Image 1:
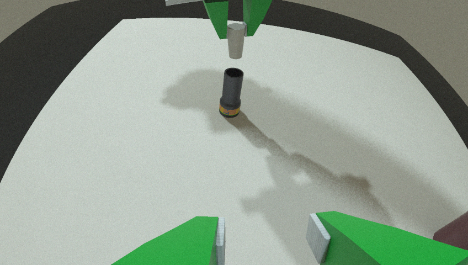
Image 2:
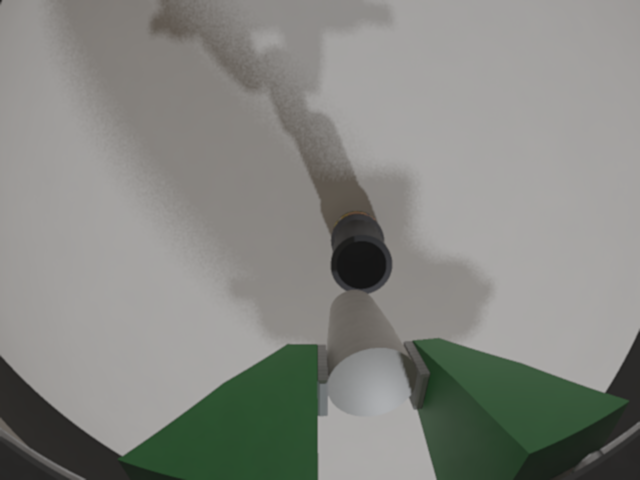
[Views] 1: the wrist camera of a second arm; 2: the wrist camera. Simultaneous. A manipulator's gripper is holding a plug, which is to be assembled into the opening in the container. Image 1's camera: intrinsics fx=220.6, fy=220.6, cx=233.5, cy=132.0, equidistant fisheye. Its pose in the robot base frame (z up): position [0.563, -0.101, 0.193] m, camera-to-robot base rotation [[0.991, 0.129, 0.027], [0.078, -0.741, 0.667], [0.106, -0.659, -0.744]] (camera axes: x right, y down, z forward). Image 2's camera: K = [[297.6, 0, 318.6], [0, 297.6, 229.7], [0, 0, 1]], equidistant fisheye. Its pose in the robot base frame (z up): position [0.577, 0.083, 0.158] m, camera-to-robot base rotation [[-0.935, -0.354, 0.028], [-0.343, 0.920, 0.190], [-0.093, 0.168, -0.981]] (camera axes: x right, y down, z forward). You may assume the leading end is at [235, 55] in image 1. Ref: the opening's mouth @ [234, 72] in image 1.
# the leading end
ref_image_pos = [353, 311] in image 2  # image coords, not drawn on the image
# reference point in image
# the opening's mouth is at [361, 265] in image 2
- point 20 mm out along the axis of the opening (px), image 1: [236, 57]
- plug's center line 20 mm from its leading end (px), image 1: [235, 40]
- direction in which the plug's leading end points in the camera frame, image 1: [-0.01, 0.64, 0.77]
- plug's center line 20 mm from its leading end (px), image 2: [362, 345]
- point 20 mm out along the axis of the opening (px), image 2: [364, 285]
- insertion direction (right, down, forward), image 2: [0.09, -0.17, 0.98]
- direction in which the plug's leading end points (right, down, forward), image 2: [-0.01, -0.16, 0.99]
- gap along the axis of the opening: 16.0 mm
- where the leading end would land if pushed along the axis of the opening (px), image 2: [352, 292]
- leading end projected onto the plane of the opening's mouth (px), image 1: [234, 67]

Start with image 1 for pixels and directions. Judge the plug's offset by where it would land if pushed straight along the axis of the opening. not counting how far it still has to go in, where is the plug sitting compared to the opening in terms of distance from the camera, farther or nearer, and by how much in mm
farther, 10.6 mm

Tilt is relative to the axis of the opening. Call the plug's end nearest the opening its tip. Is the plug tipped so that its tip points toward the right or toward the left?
Its tip points toward the right.

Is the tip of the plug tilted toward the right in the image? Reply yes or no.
yes

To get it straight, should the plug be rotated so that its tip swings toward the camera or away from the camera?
Toward the camera
